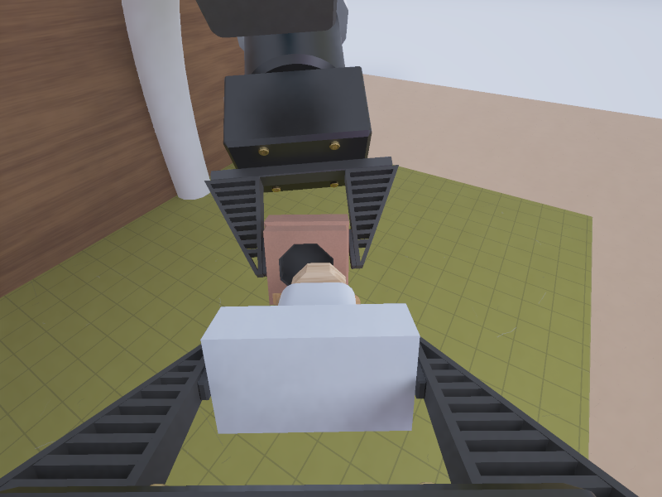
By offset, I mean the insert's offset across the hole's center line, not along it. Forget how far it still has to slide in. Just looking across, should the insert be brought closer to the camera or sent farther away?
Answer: closer
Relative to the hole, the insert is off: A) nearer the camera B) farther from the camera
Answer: B
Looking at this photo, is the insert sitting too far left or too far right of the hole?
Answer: It's sitting too far right.
